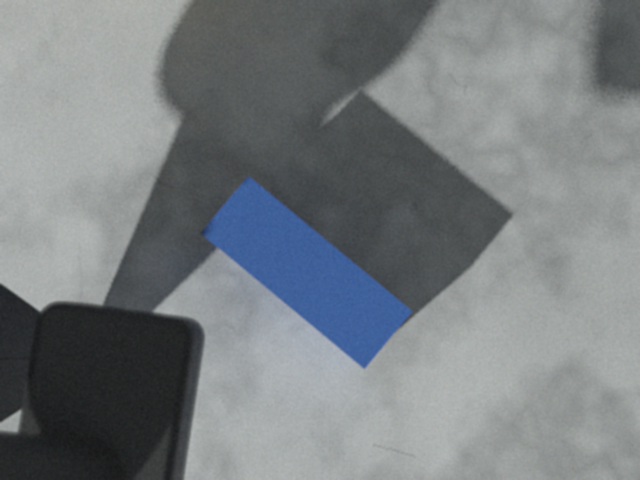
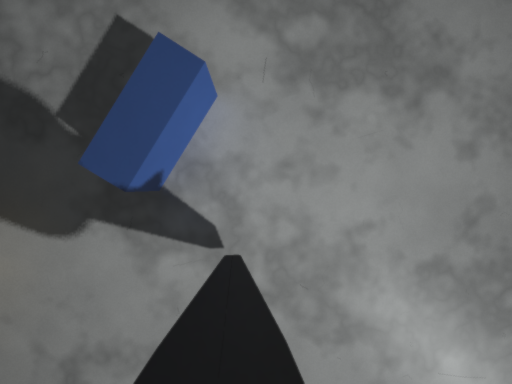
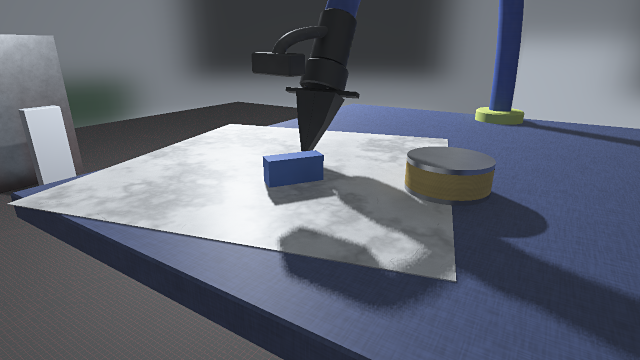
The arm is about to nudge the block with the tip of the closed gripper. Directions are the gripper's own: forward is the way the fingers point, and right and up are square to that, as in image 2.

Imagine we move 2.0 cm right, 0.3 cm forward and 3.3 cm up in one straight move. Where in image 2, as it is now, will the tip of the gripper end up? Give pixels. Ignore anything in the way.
(273, 201)

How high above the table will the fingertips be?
2.1 cm

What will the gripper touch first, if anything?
Nothing
